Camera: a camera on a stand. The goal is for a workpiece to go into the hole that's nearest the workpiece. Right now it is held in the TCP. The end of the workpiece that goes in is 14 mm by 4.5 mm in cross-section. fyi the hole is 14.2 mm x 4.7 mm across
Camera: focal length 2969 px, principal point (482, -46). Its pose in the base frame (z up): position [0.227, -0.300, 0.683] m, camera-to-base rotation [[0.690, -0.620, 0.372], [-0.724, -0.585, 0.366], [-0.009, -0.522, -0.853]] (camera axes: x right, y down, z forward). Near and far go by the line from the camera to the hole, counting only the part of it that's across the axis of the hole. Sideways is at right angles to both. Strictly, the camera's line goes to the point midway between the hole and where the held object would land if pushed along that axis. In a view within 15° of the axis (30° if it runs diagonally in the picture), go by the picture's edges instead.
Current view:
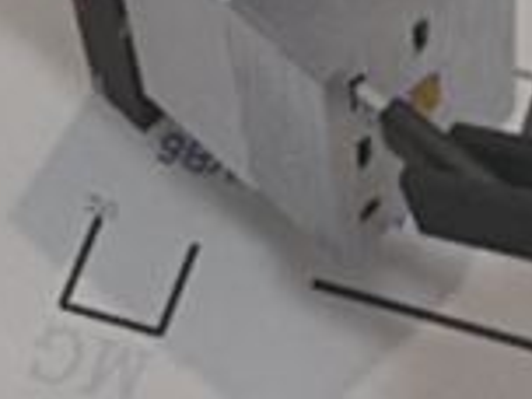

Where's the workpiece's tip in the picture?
(363, 98)
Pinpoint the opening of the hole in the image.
(358, 90)
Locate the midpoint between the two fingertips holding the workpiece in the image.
(441, 178)
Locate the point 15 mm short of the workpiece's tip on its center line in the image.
(410, 136)
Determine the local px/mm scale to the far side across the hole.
1.7
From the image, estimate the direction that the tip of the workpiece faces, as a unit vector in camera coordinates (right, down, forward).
[-0.71, -0.55, 0.44]
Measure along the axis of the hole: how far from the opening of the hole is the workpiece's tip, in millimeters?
1.1 mm
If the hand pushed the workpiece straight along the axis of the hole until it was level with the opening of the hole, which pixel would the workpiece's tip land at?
(360, 95)
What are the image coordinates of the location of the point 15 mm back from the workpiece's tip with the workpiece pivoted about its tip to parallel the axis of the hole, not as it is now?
(410, 139)
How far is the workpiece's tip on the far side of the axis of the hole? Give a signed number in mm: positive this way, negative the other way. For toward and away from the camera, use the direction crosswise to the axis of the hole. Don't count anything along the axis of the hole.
2.4
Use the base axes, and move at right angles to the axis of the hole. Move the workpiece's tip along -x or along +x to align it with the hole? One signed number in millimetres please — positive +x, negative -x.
-0.2
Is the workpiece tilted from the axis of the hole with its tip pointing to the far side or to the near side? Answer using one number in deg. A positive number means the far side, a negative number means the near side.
4.5
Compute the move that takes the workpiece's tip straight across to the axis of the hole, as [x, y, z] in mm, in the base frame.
[-0.2, 0.0, 2.4]
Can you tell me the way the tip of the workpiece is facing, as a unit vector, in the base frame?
[0.01, 1.00, -0.08]
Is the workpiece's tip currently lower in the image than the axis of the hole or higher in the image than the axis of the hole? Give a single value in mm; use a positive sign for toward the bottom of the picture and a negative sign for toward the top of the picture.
0.6
